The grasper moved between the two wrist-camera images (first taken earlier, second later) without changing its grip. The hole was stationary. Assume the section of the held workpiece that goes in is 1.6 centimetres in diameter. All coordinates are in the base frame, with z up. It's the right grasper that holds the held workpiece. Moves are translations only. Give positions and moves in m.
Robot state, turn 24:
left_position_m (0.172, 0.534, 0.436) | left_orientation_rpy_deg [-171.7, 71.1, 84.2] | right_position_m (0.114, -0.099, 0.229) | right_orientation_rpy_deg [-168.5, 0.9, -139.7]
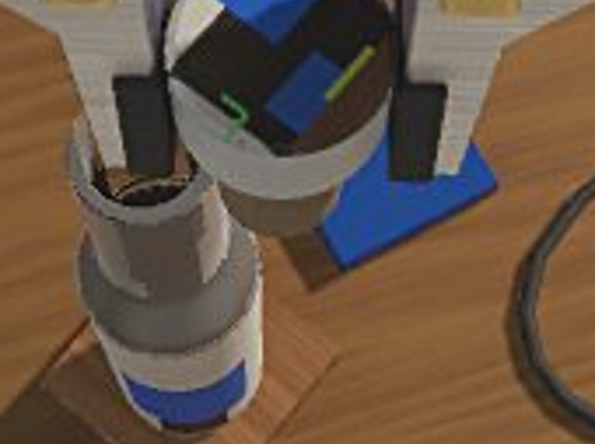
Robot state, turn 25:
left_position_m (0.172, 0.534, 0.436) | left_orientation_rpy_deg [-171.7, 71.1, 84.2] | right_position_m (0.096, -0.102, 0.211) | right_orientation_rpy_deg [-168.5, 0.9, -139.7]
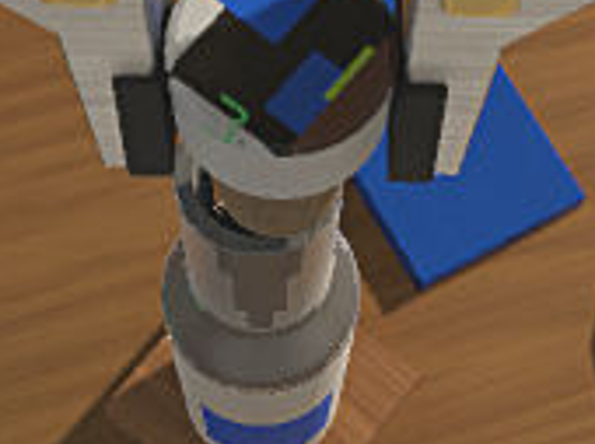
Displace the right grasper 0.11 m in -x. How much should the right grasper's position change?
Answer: (-0.110, 0.000, 0.000)
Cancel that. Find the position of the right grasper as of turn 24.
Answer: (0.114, -0.099, 0.229)
